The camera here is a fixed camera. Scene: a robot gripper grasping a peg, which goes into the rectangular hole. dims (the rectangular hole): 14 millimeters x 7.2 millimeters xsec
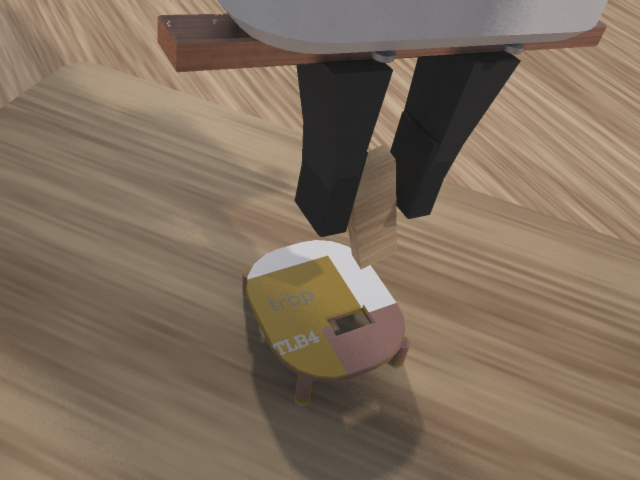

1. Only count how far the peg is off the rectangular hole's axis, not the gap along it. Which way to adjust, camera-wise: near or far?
Near.

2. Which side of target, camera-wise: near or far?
Far.

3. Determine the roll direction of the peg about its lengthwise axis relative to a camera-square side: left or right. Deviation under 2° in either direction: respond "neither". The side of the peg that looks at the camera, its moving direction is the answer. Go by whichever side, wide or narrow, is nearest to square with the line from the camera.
Right

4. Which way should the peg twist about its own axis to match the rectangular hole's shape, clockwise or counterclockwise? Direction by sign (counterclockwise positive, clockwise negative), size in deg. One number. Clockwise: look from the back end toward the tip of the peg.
0

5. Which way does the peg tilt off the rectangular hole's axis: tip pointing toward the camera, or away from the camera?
Away

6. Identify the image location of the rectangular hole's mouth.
(349, 320)

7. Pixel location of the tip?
(374, 253)

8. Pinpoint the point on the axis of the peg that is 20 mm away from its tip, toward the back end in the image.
(371, 218)

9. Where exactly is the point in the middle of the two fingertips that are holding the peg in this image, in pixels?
(363, 208)

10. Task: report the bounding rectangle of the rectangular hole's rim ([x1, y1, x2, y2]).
[326, 306, 373, 335]

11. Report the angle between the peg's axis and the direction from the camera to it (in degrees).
30

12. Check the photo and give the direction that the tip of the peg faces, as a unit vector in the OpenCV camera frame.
[0.11, 0.52, 0.85]

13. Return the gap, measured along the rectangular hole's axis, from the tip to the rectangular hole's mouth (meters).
0.028

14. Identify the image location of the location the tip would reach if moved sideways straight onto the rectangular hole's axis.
(362, 265)

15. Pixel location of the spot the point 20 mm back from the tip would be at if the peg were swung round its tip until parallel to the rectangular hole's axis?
(385, 206)

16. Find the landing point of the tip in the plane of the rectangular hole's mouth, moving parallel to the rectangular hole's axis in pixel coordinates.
(361, 308)
